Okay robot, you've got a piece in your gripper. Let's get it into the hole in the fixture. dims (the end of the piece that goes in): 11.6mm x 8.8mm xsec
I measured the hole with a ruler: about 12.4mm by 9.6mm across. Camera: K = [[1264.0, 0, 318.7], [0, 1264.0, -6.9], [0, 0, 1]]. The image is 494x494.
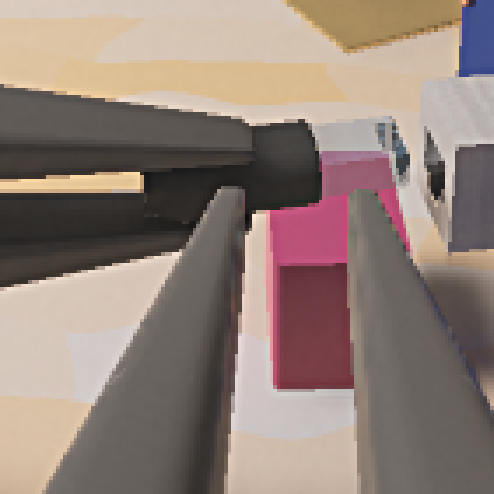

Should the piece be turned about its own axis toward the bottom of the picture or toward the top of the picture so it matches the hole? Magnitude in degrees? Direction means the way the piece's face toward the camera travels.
Up, 2.8°
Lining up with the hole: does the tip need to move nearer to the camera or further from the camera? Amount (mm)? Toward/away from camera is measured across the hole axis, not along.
Unclear from this view: somewhere between 7.0 mm nearer and 3.0 mm further. I'd look again from closer, or from another side.
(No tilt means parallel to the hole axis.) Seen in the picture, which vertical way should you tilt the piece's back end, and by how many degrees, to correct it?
Up, 2.1°
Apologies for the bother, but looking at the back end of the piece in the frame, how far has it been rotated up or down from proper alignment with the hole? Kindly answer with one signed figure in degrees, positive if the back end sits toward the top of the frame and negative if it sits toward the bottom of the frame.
-2.1°
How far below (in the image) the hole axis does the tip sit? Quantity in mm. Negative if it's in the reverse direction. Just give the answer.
-2.9
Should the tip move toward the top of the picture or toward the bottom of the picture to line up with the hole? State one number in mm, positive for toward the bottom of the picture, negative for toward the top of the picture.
2.9
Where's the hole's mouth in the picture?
(434,164)
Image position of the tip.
(400,150)
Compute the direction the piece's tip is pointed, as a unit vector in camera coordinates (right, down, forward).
[0.98, -0.10, 0.18]
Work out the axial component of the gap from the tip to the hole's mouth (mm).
6.1 mm
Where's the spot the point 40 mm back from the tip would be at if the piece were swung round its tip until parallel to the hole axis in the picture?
(163,170)
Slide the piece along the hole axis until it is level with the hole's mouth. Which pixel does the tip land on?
(435,147)
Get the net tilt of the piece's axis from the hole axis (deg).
2.1°
